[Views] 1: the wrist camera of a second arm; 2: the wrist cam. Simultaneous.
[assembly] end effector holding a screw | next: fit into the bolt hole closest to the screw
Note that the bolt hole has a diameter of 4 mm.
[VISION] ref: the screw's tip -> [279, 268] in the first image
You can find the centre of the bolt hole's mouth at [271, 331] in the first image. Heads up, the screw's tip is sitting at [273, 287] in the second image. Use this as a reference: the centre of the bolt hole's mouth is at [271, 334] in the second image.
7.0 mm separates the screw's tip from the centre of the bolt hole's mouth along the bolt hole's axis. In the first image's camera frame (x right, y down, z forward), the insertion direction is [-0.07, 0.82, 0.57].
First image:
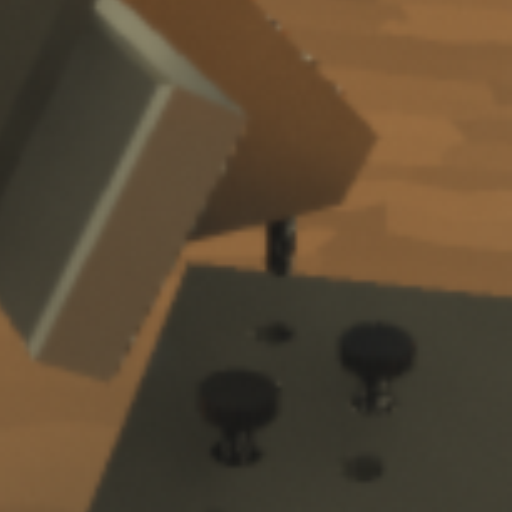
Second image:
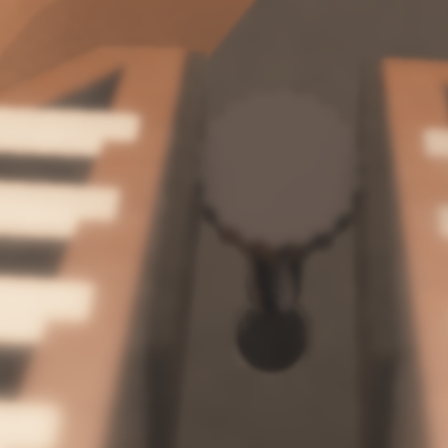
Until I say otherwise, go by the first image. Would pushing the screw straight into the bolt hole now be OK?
Yes. It's lined up and straight, so push it straight in.
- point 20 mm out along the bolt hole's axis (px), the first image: [280, 146]
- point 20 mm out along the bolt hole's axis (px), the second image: [277, 209]
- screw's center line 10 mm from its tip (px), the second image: [276, 221]
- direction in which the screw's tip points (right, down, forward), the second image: [0.00, 0.54, 0.84]
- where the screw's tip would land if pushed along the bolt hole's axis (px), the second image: [271, 325]
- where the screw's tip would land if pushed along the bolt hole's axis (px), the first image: [276, 330]
